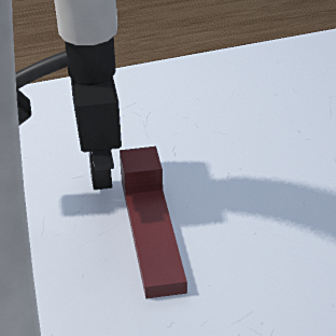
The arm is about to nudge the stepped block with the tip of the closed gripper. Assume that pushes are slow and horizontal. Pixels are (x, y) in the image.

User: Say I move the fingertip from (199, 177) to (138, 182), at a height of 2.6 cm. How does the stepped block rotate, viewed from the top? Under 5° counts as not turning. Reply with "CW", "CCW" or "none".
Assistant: CCW
